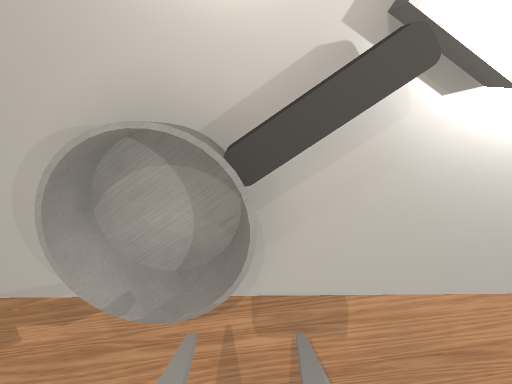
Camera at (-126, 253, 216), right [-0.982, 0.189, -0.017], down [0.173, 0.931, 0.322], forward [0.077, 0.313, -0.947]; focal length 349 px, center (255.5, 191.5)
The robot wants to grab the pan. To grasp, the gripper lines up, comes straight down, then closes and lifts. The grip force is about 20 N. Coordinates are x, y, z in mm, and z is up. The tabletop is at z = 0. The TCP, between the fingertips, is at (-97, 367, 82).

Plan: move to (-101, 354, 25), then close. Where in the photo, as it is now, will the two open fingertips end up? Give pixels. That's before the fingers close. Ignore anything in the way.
(213, 252) and (289, 251)

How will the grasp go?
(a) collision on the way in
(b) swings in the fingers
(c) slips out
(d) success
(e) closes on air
b

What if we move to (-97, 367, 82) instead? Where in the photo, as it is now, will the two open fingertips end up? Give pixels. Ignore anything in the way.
(196, 336) and (296, 335)

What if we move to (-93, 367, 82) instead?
(187, 337) and (287, 337)
